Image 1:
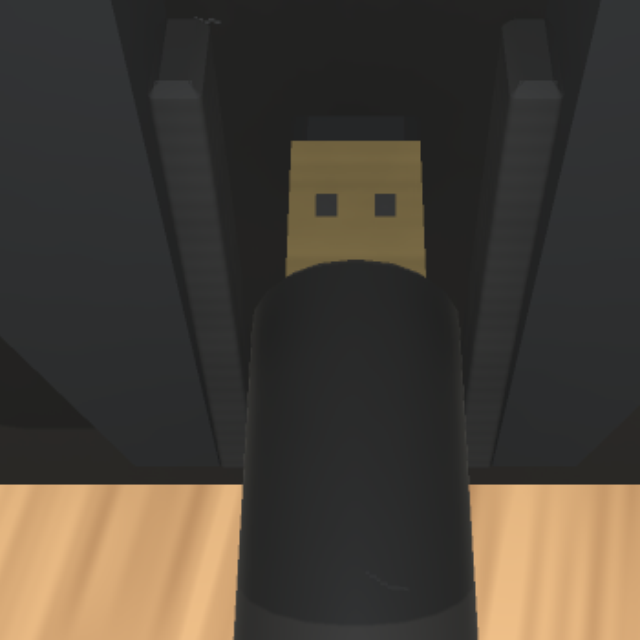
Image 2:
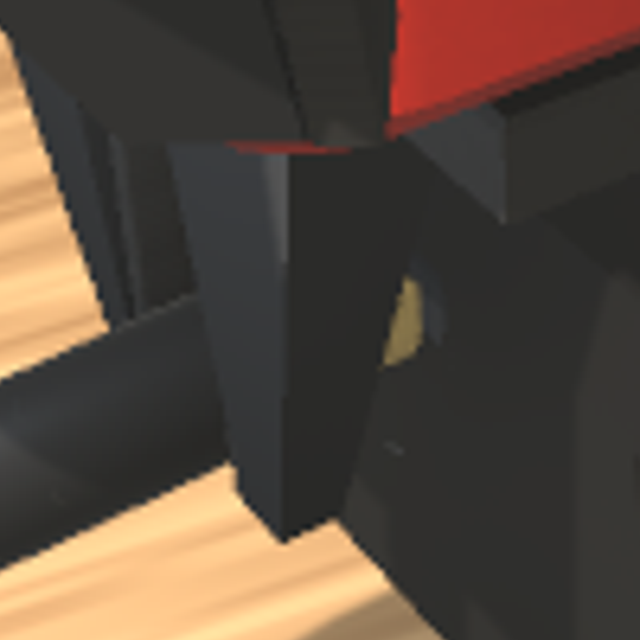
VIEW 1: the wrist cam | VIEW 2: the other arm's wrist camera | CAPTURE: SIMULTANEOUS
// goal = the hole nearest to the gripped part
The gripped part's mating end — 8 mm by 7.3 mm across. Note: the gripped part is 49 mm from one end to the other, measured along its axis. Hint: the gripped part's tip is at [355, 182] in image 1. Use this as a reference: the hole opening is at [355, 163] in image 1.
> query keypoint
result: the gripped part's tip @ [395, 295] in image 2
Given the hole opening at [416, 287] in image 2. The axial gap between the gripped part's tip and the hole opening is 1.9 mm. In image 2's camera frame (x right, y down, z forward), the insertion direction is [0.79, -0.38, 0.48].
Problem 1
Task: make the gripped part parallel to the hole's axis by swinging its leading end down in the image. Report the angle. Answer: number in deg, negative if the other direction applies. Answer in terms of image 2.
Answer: 0
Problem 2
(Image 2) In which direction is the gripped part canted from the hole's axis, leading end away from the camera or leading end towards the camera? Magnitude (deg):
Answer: 0 degrees
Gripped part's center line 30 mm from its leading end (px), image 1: [355, 602]
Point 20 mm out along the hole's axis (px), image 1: [355, 412]
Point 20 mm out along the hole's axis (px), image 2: [188, 390]
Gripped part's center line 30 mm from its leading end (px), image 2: [46, 454]
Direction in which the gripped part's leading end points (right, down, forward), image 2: [0.79, -0.38, 0.48]
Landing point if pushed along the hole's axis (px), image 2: [416, 286]
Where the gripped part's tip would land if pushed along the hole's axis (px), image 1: [355, 162]
